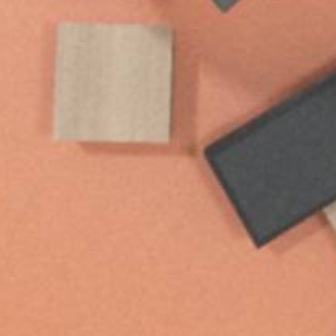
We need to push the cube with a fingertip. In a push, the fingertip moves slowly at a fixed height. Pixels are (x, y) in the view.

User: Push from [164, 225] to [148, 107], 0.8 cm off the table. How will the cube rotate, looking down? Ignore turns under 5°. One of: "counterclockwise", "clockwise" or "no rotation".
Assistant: counterclockwise
